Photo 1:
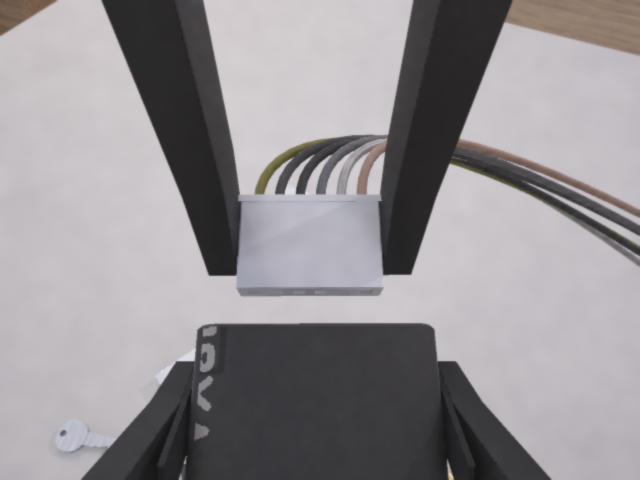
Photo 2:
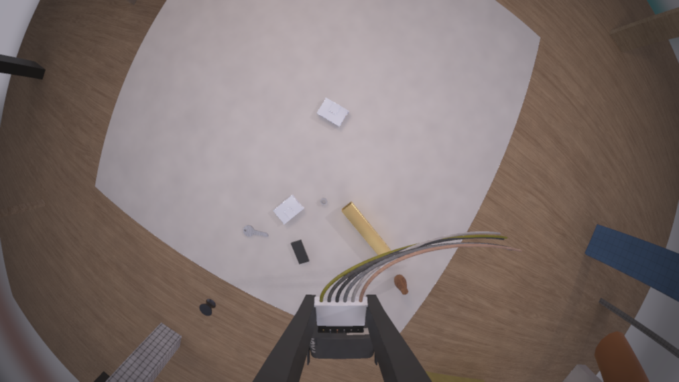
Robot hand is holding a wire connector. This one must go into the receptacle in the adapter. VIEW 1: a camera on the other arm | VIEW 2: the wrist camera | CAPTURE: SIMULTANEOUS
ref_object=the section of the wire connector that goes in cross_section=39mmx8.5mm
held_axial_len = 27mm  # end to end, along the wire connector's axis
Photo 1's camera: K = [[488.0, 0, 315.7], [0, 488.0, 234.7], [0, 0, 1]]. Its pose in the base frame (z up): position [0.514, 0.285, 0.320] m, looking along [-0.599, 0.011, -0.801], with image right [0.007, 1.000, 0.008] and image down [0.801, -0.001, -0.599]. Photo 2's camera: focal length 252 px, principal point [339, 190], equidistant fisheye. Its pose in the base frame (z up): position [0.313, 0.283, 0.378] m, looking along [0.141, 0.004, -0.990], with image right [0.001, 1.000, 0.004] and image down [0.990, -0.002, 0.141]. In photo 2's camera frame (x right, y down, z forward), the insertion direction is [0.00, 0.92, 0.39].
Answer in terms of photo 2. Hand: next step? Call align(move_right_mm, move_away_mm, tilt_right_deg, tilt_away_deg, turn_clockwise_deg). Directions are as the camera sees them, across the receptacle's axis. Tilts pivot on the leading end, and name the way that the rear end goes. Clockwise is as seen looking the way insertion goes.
align(0.0, 0.0, 0, 0, 0)
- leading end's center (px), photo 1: [310, 292]
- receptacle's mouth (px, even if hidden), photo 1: [310, 330]
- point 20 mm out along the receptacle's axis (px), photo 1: [310, 258]
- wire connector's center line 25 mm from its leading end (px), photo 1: [310, 208]
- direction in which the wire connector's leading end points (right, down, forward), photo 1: [0.01, 0.93, -0.37]
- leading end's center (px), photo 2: [340, 322]
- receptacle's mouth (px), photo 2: [340, 329]
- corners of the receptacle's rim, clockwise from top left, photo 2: [318, 324], [363, 324], [364, 332], [317, 332]
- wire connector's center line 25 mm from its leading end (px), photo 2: [340, 303]
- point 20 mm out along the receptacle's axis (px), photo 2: [340, 315]
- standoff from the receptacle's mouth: 10.3 mm
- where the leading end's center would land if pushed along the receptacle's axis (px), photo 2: [340, 329]
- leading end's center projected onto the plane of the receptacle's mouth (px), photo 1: [310, 330]
